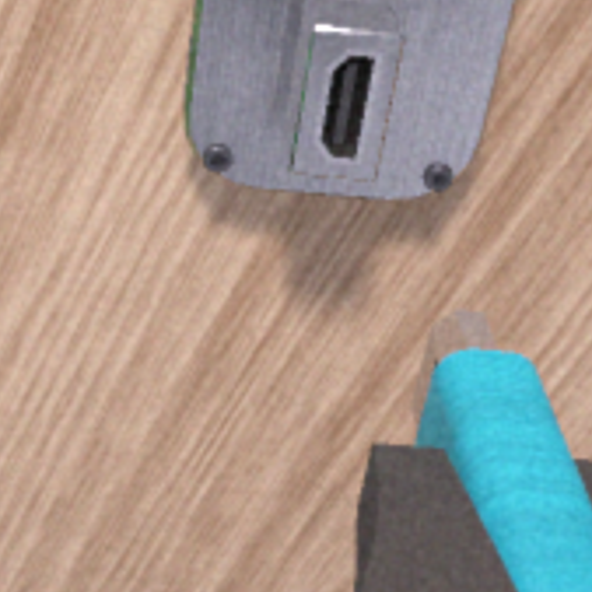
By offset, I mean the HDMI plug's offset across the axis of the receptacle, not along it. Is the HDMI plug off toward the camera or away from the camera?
away from the camera
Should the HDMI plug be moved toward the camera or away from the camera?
toward the camera
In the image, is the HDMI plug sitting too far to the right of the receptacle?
Yes
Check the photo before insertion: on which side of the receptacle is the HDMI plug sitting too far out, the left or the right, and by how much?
The right, 2.1 mm
